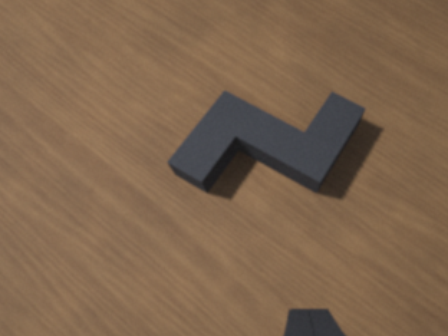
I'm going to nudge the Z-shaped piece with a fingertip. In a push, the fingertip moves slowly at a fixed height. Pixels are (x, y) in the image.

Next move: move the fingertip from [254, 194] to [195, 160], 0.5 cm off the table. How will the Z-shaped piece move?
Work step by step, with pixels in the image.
In the image, it goes mostly left.
The center of mass is at [270, 141].
The push's line passes below the center of mass.
Pushing left, below the center of mass, turns it clockwise.
Answer: It slides, and turns clockwise by about 15° (seen from above).
